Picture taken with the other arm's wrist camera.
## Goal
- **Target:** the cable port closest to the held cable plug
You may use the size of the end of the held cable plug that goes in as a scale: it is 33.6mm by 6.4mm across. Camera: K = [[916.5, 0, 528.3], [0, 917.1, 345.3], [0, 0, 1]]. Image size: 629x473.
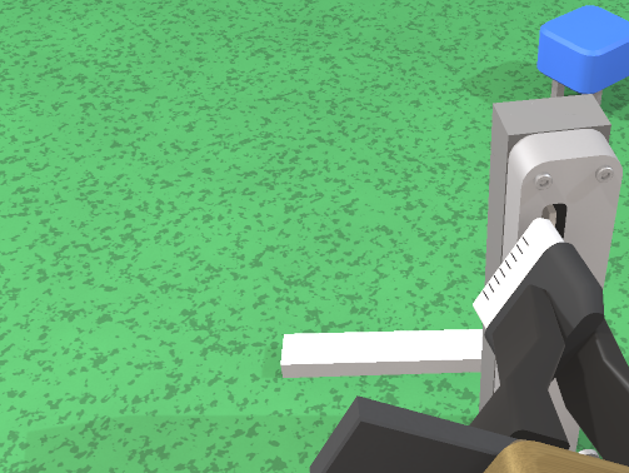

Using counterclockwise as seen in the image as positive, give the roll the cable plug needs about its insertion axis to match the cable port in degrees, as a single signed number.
30
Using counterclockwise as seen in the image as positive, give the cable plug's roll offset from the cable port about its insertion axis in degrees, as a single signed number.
-30
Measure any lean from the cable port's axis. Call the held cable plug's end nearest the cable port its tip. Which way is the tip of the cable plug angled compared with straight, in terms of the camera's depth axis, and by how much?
Toward the camera, 10°
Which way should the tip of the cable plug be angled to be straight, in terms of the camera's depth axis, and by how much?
Away from the camera, 10°
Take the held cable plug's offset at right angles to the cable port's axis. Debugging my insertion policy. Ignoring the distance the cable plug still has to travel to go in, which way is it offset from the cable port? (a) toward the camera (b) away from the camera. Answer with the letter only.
a
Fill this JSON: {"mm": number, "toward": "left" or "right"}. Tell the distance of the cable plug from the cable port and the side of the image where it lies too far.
{"mm": 11.0, "toward": "left"}
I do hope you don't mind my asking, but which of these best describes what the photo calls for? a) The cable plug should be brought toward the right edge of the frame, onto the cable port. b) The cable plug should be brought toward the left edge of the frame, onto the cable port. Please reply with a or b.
a
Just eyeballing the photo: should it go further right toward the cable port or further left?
It should go further right.
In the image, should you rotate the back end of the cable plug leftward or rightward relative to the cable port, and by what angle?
Leftward, 7°
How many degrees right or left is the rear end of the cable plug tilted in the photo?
7° right.
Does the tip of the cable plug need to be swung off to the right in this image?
Yes.
